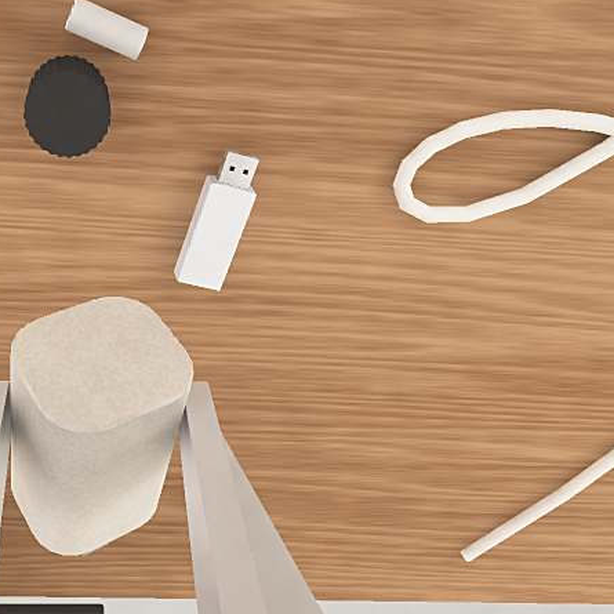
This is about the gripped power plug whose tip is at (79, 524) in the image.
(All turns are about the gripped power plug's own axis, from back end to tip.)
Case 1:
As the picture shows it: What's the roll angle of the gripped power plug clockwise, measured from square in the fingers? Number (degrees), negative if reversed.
-29.0
